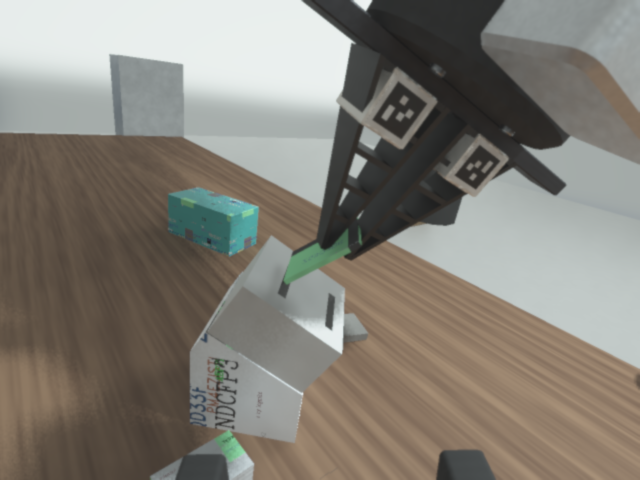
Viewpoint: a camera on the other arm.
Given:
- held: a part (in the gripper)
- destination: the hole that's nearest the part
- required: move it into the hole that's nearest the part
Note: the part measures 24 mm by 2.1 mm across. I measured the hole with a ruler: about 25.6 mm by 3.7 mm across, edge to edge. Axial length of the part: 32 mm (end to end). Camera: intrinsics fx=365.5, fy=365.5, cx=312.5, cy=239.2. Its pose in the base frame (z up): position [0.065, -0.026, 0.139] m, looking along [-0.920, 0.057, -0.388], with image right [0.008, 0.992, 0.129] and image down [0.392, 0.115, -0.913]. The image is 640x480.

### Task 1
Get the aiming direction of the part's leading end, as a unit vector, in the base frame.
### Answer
[-0.10, -0.77, -0.63]
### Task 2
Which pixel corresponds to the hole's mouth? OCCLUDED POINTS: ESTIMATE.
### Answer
(287, 280)
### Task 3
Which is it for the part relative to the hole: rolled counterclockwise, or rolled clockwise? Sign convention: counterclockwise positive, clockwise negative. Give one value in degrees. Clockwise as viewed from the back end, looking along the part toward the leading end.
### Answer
2
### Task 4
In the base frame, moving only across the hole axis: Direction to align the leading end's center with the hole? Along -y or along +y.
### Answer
+y
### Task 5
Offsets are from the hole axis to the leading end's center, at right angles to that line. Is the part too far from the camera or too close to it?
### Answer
Too close to the camera, by 1 mm.
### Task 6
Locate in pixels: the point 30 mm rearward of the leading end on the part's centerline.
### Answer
(354, 232)
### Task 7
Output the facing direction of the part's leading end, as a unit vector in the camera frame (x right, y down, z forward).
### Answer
[-0.84, 0.45, 0.29]
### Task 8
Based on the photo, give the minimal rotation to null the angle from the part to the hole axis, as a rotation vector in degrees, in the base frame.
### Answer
[21, -3, 0]
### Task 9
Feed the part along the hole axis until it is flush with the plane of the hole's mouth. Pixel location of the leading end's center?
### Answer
(281, 277)
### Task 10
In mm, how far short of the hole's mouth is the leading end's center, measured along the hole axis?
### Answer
6 mm
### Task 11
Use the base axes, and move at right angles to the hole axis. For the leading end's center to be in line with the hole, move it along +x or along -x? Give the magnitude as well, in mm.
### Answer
-x, 1 mm
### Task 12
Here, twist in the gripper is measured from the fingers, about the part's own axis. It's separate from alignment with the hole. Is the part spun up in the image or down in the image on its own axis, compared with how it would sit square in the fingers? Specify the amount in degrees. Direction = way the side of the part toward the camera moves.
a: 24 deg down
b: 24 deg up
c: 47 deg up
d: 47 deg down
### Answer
b
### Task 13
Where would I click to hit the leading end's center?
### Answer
(289, 267)
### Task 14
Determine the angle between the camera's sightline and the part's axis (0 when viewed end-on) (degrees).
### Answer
68 deg
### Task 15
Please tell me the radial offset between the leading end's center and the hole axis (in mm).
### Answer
3 mm
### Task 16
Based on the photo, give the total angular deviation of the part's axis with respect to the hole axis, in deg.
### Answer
21 deg
